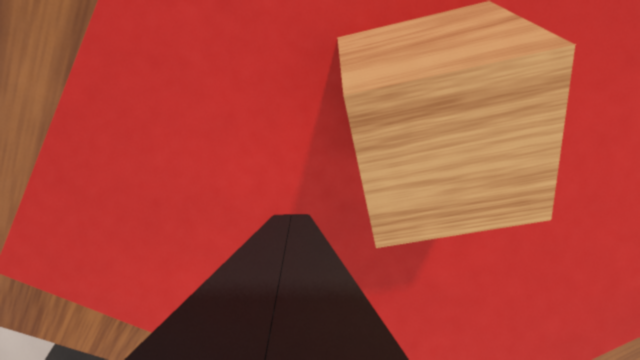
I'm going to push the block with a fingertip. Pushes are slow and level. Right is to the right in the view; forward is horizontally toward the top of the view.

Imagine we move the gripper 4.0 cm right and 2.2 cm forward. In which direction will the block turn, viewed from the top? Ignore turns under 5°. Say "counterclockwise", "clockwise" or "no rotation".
no rotation

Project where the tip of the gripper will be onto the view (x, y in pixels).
(457, 148)

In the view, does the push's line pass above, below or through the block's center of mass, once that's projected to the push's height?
Through it

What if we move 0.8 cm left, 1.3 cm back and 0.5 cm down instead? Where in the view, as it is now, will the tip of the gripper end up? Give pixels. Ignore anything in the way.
(267, 242)

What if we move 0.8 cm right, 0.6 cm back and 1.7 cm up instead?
(321, 284)

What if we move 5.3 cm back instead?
(298, 336)
